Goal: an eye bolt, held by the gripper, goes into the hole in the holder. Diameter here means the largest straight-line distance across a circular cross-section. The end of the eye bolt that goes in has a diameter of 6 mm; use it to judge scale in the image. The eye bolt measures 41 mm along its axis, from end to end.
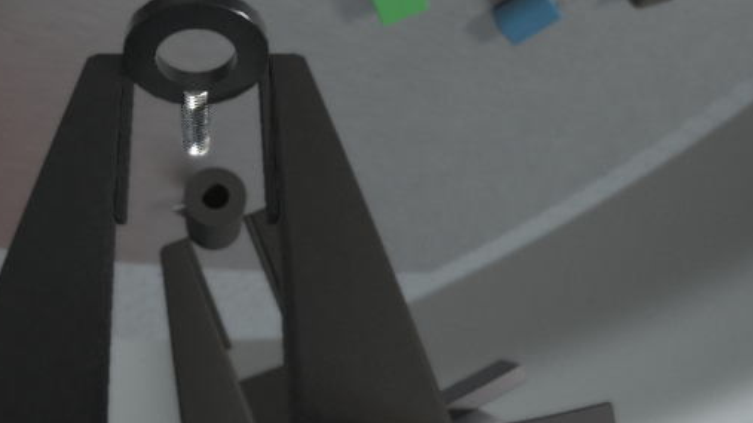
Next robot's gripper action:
Swing the eye bolt's back end 13.4 degrees towards the camera, pivoting on its tip. Shift the eye bolt 4.8 mm right. Then guide it straight in.
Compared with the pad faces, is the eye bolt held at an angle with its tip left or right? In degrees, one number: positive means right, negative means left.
-0.6
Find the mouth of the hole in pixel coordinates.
[215, 196]
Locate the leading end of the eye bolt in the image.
[194, 144]
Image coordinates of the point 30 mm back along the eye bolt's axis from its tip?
[196, 41]
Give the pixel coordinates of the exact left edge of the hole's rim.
[201, 195]
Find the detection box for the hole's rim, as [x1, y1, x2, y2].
[201, 183, 229, 209]
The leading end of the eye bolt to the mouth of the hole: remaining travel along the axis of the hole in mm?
30.4 mm
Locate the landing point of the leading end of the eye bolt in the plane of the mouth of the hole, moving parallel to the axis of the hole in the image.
[195, 193]
